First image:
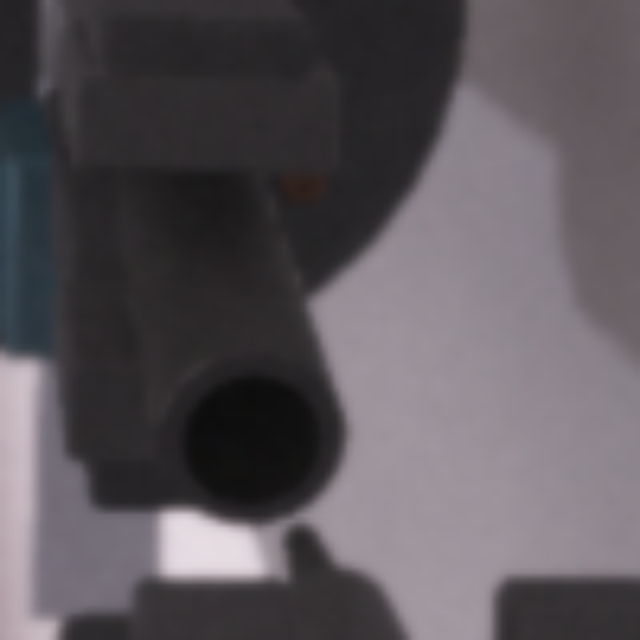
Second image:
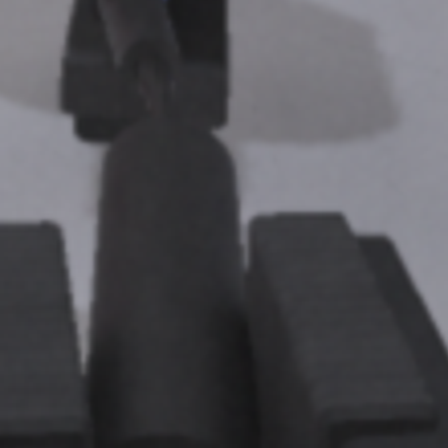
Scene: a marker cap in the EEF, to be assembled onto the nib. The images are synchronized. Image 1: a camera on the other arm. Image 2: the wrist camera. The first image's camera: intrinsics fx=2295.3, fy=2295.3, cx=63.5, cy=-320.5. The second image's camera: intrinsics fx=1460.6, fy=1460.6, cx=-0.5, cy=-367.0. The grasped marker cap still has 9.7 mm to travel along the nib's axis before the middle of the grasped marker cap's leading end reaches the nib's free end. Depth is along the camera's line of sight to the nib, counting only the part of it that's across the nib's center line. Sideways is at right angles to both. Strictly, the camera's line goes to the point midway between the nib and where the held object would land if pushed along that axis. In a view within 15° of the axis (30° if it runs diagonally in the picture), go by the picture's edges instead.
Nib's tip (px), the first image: [301, 541]
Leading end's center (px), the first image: [251, 440]
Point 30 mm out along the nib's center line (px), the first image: [228, 349]
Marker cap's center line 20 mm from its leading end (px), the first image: [210, 278]
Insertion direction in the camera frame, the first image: [0.05, 0.02, -1.00]
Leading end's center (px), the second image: [168, 176]
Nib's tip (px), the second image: [168, 125]
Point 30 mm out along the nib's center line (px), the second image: [243, 370]
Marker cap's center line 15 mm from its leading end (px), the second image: [169, 299]
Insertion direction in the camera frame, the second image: [-0.05, -0.19, 0.98]
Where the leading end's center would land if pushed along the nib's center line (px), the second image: [150, 112]
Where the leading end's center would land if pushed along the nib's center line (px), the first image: [276, 510]
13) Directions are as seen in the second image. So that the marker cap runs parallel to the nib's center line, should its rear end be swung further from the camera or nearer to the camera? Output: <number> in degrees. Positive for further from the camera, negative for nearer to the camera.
3
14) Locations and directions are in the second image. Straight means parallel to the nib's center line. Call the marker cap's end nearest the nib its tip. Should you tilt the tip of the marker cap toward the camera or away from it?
toward
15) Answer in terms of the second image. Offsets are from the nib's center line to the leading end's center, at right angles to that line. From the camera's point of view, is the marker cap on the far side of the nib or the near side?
The near side
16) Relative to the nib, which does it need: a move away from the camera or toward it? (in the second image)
away
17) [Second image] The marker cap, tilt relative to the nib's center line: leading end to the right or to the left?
Right
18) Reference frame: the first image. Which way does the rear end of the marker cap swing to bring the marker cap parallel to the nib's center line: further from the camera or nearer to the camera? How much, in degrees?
8° further
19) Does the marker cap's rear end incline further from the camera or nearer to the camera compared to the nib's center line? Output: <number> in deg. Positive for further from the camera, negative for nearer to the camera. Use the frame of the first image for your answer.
-8
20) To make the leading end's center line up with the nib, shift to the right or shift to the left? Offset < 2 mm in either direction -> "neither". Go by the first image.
neither
